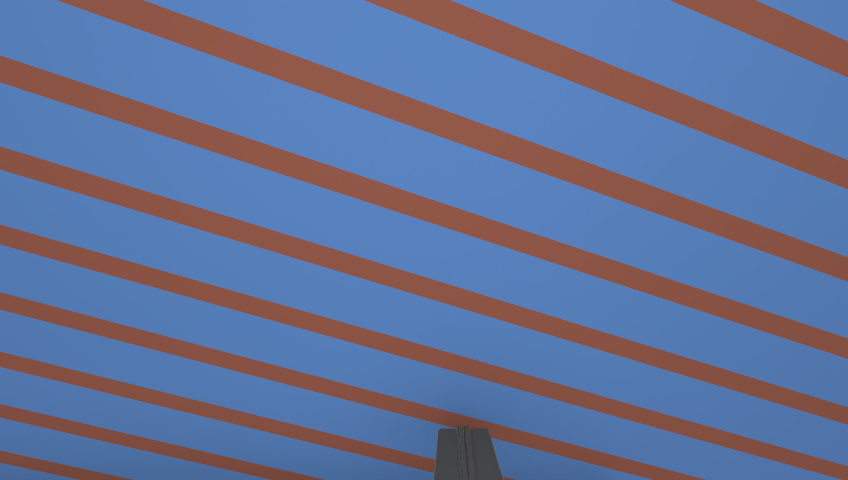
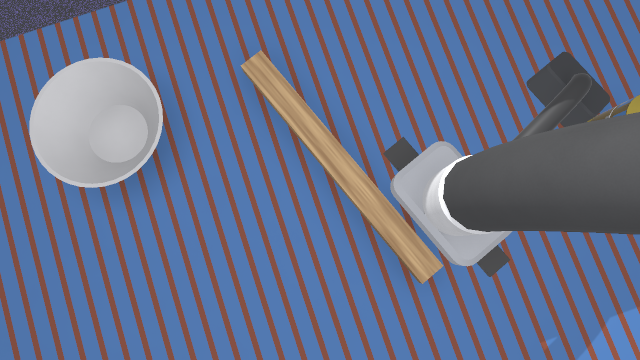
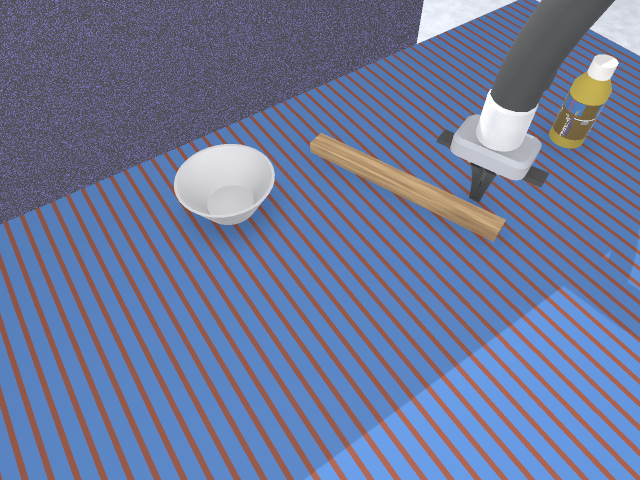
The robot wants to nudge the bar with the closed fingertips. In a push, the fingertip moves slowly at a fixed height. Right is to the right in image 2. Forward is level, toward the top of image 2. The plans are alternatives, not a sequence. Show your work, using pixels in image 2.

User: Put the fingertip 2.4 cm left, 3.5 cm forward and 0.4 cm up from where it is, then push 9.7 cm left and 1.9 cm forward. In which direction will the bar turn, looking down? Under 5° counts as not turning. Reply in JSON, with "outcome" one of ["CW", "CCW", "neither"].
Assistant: Center of mass: (338, 163)
Path: (400, 174) to (298, 155)
Looking along the push, its line passes 0.1 cm right of the center of mass.
That leaves almost no lever to turn it.
Answer: {"outcome": "neither"}

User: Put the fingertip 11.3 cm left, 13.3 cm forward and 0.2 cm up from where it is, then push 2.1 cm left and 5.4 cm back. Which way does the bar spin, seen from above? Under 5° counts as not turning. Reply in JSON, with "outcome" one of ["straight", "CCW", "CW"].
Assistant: Center of mass: (338, 163)
Path: (308, 78) to (286, 131)
Looking along the push, its line passes 5.9 cm right of the center of mass.
Pushing on the right turns it counterclockwise.
Answer: {"outcome": "CCW"}

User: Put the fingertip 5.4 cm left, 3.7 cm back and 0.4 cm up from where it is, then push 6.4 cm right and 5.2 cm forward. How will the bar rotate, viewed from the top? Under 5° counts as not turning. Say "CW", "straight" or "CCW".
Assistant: Center of mass: (338, 163)
Path: (370, 251) to (436, 195)
Looking along the push, its line passes 8.3 cm right of the center of mass.
Pushing on the right turns it counterclockwise.
Answer: CCW

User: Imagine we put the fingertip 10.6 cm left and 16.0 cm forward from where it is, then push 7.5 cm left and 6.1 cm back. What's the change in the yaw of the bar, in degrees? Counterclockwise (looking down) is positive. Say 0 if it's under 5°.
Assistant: Center of mass: (338, 163)
Path: (315, 53) to (238, 112)
Looking along the push, its line passes 10.2 cm right of the center of mass.
Pushing on the right turns it counterclockwise.
Answer: 21

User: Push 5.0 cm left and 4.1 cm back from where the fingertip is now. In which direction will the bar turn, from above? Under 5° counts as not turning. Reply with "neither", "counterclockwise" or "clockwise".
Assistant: Center of mass: (338, 163)
Path: (425, 212) to (374, 255)
Looking along the push, its line passes 8.9 cm left of the center of mass.
Pushing on the left turns it clockwise.
Answer: clockwise
